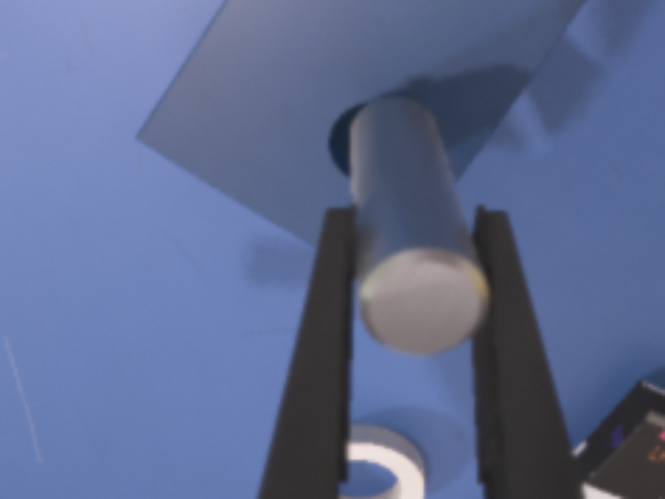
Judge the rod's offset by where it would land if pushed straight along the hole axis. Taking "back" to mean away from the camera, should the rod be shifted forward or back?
back
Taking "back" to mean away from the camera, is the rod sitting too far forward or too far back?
too far forward
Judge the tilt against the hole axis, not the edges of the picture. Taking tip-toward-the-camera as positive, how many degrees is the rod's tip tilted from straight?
-2 degrees
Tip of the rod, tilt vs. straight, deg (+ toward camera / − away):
-2°
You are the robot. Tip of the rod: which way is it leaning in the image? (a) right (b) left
b
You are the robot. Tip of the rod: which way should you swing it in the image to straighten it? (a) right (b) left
a
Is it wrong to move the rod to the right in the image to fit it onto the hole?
Yes
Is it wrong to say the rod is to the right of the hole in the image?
No
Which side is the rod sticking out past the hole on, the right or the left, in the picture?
right
